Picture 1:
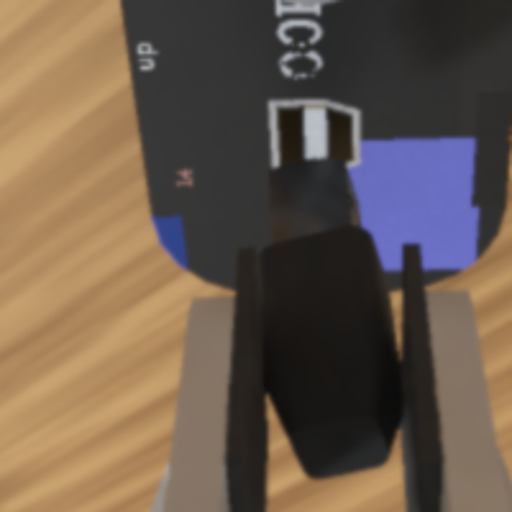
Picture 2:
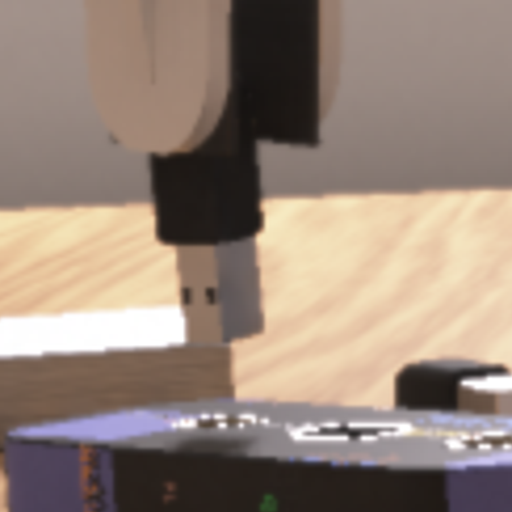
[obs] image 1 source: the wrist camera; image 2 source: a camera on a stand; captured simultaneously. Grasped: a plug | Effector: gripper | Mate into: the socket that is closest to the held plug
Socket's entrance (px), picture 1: [315, 138]
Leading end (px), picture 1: [315, 188]
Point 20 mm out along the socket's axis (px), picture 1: [317, 268]
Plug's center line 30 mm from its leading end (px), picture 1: [337, 420]
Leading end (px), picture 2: [220, 338]
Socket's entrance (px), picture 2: [216, 422]
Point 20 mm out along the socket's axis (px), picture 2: [207, 254]
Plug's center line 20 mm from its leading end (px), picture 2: [204, 171]
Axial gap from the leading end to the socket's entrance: 10.0 mm
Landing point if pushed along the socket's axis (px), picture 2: [225, 422]
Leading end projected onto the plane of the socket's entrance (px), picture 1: [314, 127]

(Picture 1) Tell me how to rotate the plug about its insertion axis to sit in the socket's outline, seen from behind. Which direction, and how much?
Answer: Clockwise, 13.7 degrees

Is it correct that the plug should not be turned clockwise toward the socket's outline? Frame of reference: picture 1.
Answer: No

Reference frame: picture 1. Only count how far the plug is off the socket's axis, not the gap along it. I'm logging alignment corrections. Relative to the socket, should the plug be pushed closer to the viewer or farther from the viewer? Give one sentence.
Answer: It should be pushed farther from the viewer.

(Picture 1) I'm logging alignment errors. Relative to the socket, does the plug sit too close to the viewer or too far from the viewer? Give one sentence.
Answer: It sits too close to the viewer.

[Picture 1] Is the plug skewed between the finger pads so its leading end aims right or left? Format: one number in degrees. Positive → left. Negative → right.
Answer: 2.9

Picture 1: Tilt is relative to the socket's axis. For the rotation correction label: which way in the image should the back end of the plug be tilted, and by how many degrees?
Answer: Left, 2.9°

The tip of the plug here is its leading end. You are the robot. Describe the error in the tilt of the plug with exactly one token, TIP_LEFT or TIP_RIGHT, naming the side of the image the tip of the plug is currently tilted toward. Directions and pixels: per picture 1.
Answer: TIP_LEFT

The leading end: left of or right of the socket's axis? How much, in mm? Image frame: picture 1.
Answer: Left, 0.1 mm
